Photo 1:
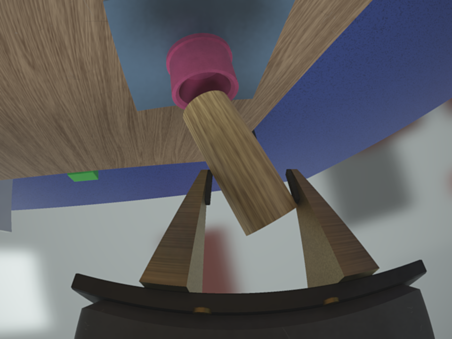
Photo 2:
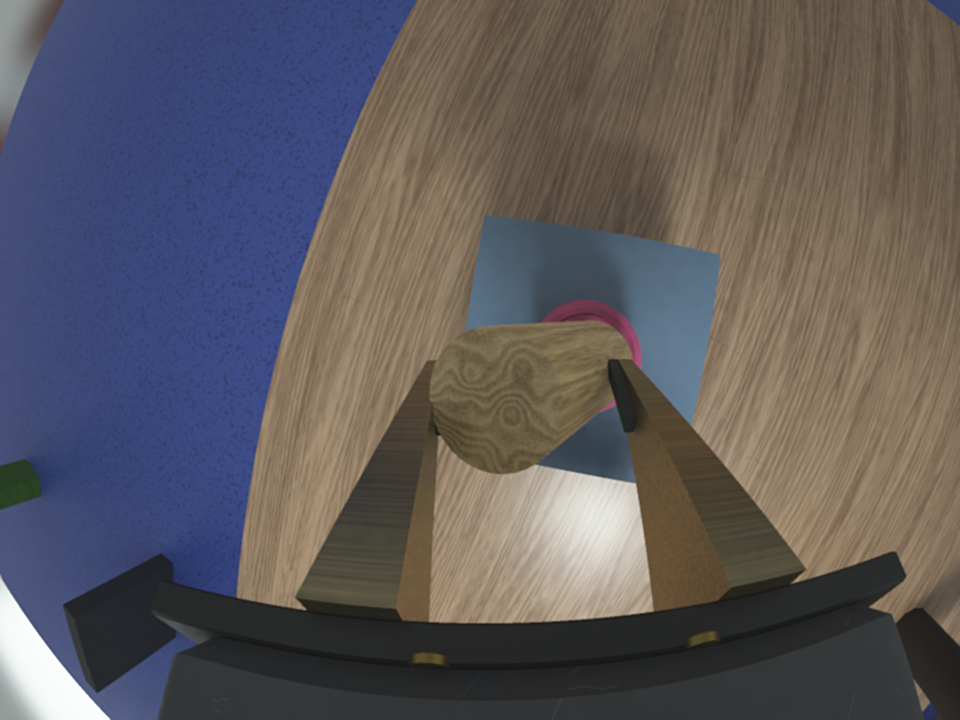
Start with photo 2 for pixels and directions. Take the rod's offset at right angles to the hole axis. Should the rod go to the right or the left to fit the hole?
It should go to the left.
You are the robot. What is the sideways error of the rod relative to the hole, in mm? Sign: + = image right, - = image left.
+1.6 mm
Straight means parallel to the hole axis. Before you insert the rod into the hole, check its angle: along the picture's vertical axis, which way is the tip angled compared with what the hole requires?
Up
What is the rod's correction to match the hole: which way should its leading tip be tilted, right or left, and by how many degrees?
Left, 16 degrees
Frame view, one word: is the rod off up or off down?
down
